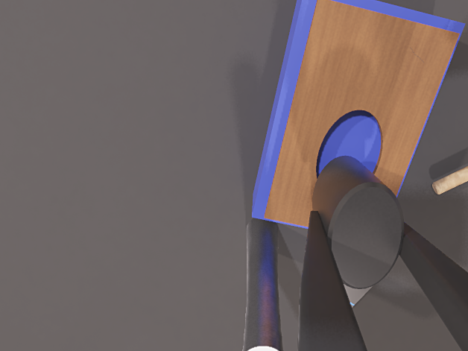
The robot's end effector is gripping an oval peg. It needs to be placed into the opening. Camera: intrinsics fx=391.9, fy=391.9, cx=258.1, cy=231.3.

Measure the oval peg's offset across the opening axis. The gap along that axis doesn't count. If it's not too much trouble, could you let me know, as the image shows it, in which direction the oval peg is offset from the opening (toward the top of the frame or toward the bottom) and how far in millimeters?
Toward the bottom of the frame, 15 mm
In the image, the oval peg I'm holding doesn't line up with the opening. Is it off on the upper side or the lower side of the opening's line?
lower
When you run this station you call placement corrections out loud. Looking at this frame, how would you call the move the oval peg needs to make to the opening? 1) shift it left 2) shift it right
2
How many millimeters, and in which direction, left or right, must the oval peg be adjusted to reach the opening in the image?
2 mm, right
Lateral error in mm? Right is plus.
-2 mm
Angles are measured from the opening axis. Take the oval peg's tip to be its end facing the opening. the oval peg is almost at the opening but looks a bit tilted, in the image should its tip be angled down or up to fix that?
its tip should be angled up.
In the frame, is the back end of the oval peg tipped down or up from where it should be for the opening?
up
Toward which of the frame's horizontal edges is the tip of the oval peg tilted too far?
Toward the bottom edge
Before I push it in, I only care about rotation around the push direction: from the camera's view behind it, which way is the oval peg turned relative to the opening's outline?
Counterclockwise
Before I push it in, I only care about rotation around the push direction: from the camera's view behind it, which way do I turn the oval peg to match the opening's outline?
Clockwise
